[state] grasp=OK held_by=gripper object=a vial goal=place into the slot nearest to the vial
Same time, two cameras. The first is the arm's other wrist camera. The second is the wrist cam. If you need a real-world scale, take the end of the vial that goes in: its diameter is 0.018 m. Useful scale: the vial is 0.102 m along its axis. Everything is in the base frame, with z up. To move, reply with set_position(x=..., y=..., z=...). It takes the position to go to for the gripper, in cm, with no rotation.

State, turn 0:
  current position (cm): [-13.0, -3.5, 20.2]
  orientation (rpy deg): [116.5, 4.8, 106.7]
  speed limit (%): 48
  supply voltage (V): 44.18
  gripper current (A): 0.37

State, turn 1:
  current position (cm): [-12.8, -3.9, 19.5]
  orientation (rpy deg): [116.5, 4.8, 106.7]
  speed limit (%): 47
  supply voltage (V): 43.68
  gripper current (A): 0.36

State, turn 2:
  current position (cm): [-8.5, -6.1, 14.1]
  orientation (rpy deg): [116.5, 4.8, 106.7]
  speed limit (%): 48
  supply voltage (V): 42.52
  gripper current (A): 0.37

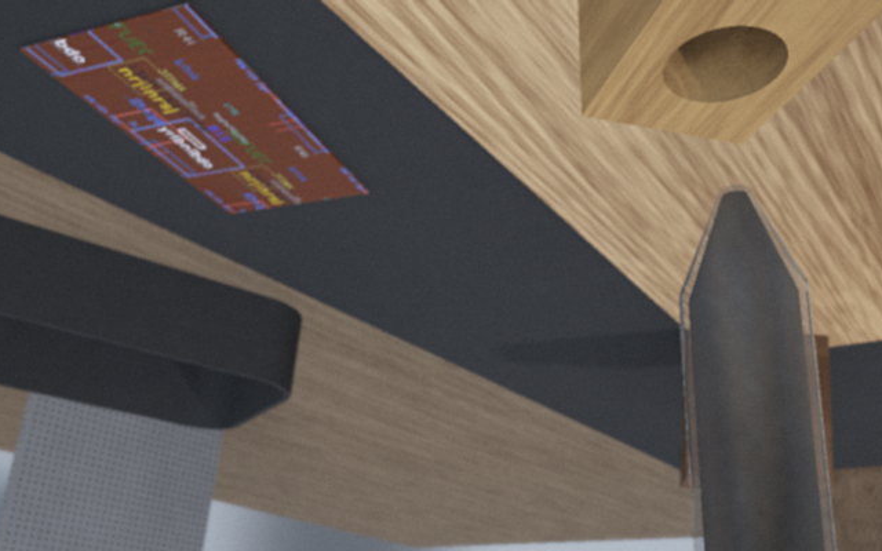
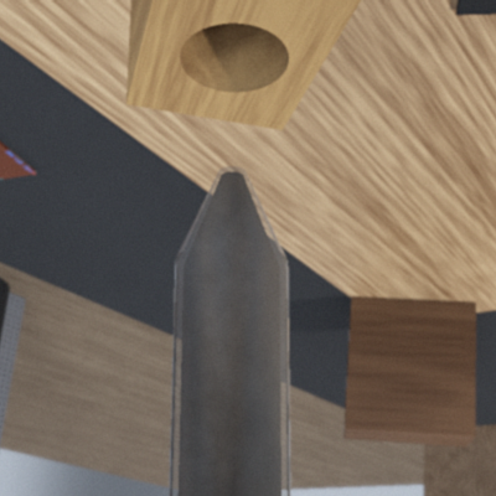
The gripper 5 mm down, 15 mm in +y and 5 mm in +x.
set_position(x=-8.0, y=-4.6, z=13.6)
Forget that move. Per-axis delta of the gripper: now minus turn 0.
[4.5, -2.6, -6.1]
